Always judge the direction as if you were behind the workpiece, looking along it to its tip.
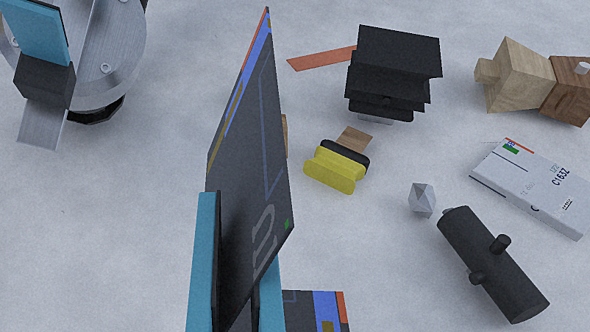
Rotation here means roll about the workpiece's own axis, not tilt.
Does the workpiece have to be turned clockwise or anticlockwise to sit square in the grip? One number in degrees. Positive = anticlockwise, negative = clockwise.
+20
